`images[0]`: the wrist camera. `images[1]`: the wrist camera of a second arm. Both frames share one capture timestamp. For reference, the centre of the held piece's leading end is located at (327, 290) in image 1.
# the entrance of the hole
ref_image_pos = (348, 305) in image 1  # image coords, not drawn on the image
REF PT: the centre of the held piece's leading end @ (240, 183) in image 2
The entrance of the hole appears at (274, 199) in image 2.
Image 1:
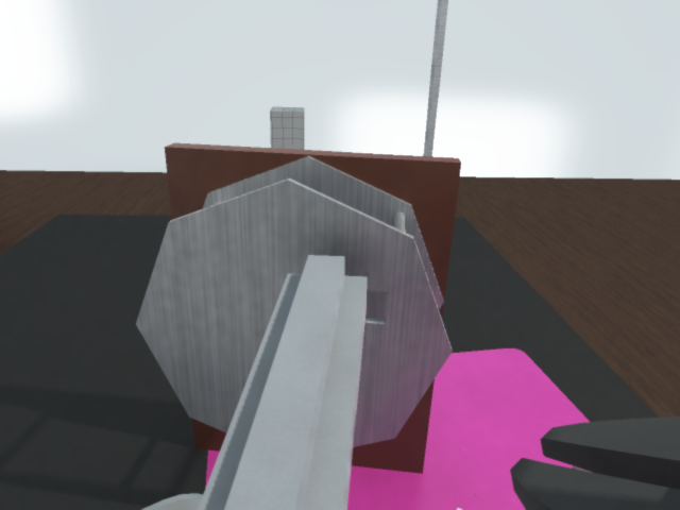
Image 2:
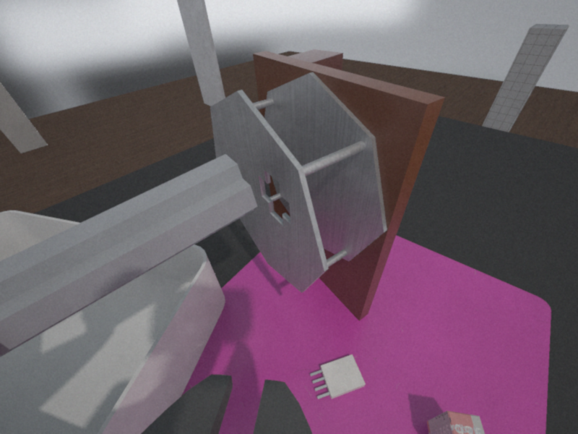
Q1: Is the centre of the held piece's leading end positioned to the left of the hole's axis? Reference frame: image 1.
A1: yes
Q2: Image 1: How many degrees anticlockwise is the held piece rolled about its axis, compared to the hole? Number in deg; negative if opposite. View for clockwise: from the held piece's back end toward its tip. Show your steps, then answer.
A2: Across its tip, its midline runs from (288, 288) to (366, 291)
Matched to the hole, that would run from (288, 287) to (366, 293)
So it's rolled about 2° anticlockwise
Final answer: 2
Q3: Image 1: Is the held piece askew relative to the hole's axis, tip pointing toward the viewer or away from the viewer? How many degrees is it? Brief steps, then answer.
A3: Tip at (327, 290)
50 mm back along its center line: (306, 381)
If it were straight, that would be at (304, 366)
The difference has a component of 14.4 px away from the viewer
At about 2.82 px/mm, that's 14.4 / 2.82 = 5.1 mm
Its back end leans asin(5.1 / 50) = 6° that way, so its tip points toward the viewer
Final answer: toward, 6°
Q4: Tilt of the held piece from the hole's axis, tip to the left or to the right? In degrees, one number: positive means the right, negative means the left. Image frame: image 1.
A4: -2
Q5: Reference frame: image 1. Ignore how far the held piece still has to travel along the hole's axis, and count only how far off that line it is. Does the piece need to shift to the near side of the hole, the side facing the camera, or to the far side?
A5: far
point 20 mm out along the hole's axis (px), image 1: (343, 329)
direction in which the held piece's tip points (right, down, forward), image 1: [0.10, -0.47, 0.87]
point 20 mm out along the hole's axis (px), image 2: (242, 213)
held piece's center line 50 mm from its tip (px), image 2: (146, 232)
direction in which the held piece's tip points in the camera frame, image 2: [0.80, -0.50, 0.32]
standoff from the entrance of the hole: 15.2 mm
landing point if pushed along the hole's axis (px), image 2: (264, 173)
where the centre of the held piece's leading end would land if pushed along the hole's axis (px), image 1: (332, 273)
